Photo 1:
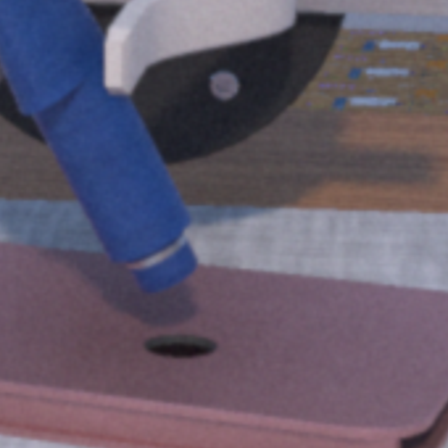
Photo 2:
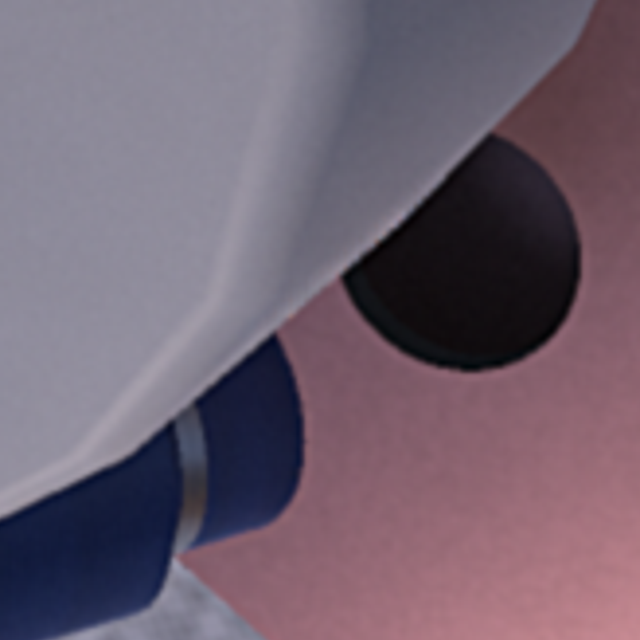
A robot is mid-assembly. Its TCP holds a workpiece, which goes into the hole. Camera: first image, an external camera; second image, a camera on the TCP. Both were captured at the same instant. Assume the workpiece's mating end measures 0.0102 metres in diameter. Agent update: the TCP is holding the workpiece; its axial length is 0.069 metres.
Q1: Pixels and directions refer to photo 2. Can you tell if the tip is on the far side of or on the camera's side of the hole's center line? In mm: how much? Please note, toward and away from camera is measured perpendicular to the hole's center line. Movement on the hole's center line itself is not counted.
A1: Far side, 2.9 mm
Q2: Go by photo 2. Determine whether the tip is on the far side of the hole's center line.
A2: Yes
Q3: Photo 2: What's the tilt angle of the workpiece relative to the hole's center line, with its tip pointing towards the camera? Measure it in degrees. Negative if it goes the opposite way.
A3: 16
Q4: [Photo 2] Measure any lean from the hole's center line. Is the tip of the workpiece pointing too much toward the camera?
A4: Yes
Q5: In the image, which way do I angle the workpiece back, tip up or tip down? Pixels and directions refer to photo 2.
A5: Tip up
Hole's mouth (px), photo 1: (180, 345)
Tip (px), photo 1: (169, 276)
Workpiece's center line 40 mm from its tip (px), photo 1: (52, 50)
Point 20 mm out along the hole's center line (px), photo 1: (182, 223)
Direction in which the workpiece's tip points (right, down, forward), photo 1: [0.46, 0.84, 0.29]
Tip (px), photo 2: (243, 410)
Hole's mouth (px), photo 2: (451, 251)
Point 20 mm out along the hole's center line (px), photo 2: (180, 479)
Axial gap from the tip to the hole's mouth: 12.1 mm
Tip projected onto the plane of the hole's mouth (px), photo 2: (400, 279)
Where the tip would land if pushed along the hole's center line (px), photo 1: (168, 350)
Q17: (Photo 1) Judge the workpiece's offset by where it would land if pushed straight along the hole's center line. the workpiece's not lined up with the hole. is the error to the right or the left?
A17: to the left
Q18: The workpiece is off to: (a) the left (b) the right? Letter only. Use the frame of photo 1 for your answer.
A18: a
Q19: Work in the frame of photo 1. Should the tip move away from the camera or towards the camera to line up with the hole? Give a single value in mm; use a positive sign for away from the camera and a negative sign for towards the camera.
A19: 2.3
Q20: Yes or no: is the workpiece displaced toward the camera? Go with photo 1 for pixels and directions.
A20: Yes
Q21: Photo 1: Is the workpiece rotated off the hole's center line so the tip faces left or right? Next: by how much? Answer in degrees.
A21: Right, 27 degrees
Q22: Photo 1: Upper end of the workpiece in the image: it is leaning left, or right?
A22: left
